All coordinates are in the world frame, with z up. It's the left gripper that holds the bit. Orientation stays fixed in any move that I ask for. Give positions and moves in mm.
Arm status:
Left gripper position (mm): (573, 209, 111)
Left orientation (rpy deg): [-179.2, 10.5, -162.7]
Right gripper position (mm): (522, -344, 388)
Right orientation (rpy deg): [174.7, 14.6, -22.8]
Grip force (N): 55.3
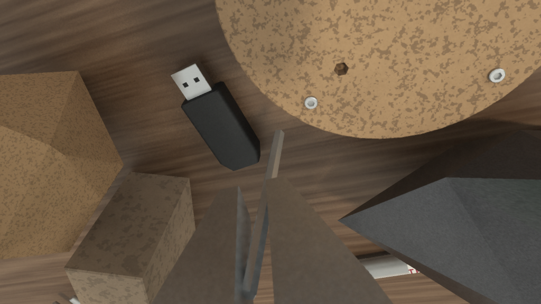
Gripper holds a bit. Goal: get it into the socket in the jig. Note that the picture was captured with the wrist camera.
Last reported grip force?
55.3 N

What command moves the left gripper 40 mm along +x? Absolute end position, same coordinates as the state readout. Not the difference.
(613, 209, 111)
